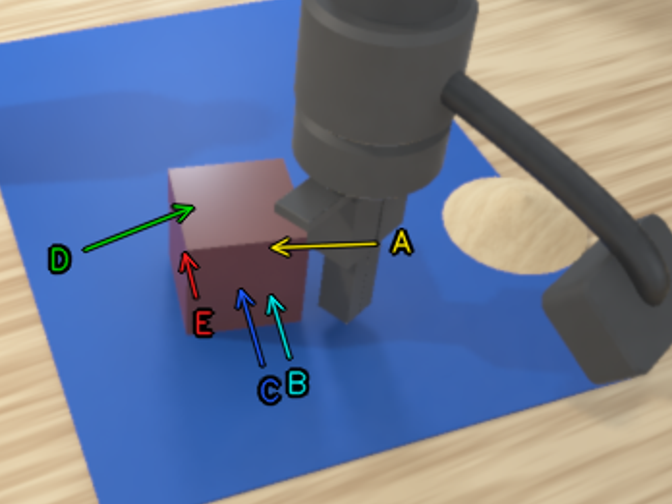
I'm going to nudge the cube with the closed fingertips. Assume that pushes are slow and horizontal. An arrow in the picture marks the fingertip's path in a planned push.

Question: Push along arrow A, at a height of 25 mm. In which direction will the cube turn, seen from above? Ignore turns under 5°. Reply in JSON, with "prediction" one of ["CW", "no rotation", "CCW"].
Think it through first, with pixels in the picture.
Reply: The push goes from (376, 243) to (272, 247).
In the picture, it goes mostly left.
The center of mass is at (235, 245).
The push's line passes through the center of mass.
Pushing left, through the center of mass, slides it with almost no turn.
Answer: {"prediction": "no rotation"}
